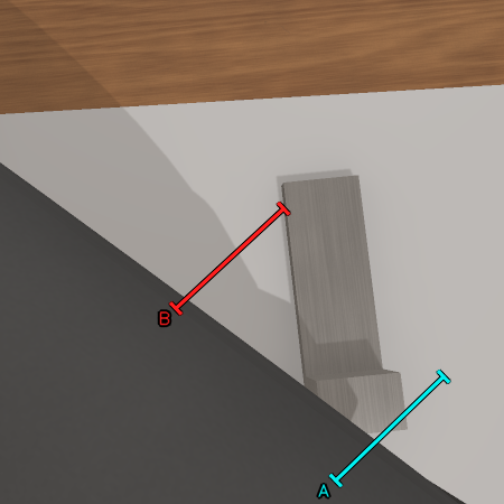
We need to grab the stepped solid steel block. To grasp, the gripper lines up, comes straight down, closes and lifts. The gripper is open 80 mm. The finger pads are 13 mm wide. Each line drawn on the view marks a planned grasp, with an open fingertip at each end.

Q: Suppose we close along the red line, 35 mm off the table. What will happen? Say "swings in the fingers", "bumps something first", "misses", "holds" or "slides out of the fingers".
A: misses
